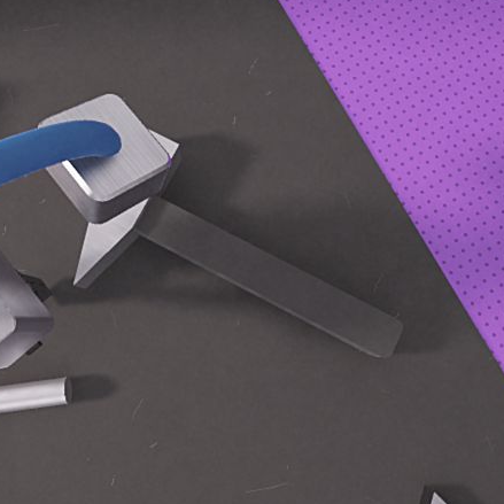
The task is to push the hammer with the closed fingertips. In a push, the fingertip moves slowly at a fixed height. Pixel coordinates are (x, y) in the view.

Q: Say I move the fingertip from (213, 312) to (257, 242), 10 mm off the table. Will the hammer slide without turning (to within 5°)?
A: No
